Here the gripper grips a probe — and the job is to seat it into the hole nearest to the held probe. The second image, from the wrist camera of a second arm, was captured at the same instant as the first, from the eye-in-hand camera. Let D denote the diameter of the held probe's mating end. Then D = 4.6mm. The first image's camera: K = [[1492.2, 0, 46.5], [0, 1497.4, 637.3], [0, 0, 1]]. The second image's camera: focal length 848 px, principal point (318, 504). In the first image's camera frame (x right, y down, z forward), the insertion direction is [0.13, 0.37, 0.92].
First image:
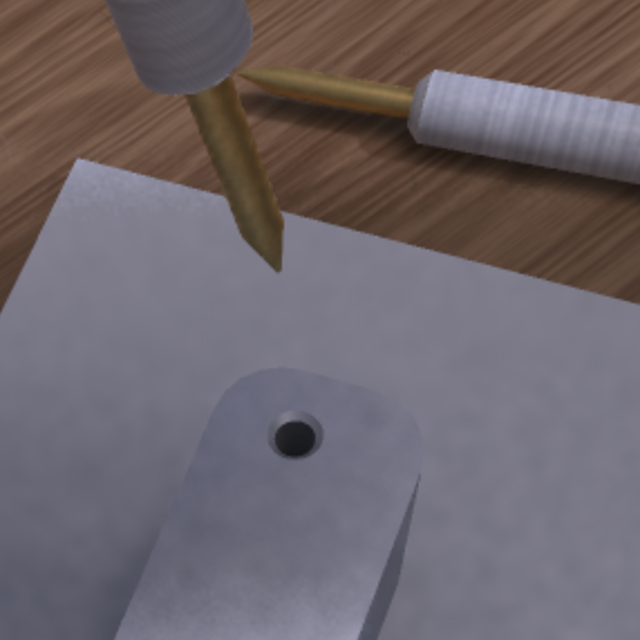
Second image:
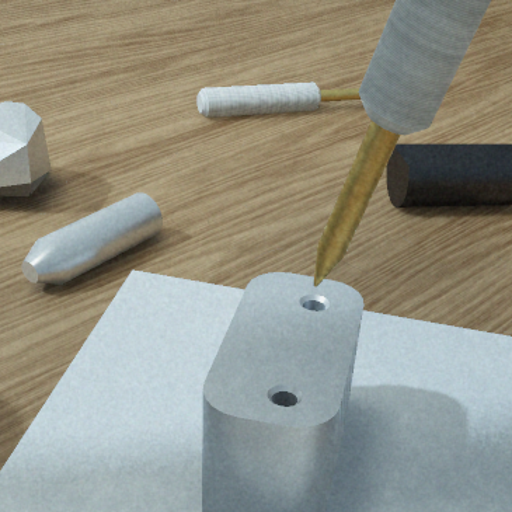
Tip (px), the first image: (278, 270)
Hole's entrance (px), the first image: (295, 435)
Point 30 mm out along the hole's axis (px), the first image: (300, 291)
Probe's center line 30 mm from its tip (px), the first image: (196, 54)
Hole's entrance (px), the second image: (284, 395)
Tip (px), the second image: (315, 285)
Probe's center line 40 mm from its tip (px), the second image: (424, 40)
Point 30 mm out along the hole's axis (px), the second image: (298, 249)
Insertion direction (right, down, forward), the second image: [-0.10, 0.71, 0.70]
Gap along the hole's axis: 26.4 mm
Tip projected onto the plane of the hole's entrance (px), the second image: (301, 412)
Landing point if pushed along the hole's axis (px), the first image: (276, 397)
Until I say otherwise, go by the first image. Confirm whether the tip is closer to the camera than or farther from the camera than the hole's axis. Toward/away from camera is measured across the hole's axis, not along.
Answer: Farther
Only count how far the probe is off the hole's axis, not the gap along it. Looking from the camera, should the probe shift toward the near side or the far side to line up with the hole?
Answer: Near side
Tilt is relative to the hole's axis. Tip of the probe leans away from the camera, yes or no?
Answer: No
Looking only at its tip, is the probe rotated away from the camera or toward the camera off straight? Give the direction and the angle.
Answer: Toward the camera, 6°
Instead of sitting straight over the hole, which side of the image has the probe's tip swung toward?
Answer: Right
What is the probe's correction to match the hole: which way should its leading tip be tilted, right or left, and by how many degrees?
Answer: Left, 15 degrees
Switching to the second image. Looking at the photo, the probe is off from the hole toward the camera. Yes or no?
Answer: Yes
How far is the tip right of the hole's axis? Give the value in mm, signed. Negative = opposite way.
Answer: +3.3
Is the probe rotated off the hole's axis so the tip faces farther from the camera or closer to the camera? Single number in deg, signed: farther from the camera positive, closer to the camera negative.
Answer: +2
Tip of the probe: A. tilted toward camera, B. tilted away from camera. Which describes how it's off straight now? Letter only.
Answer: B
